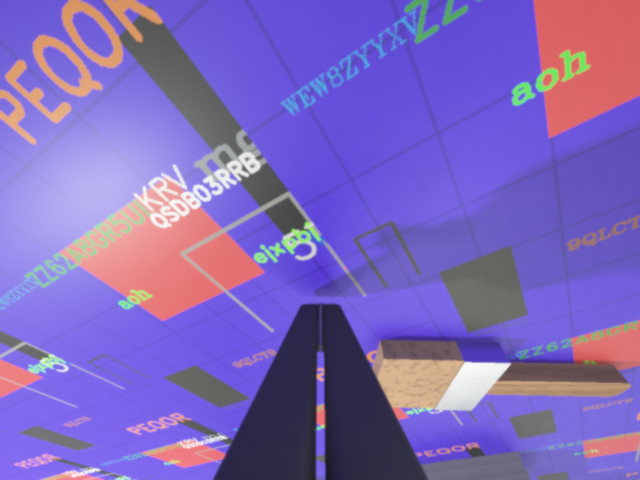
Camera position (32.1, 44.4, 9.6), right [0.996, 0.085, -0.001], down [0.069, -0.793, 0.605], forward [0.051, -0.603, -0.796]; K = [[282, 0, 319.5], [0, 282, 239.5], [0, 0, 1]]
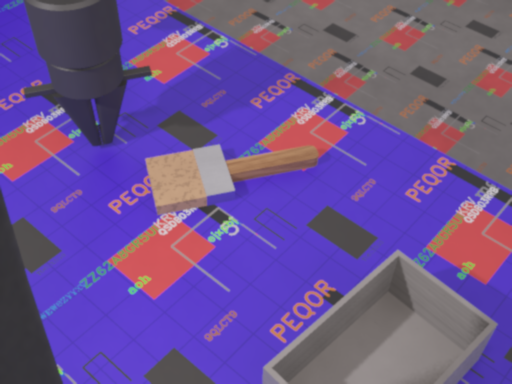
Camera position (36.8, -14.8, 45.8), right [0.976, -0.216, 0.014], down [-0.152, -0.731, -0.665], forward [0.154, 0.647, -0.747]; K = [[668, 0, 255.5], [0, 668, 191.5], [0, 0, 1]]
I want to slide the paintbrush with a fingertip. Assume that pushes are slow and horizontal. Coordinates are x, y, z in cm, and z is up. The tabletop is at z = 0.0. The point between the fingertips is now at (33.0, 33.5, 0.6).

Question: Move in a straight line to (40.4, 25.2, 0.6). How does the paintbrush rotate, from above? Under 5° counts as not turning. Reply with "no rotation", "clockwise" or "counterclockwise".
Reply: counterclockwise
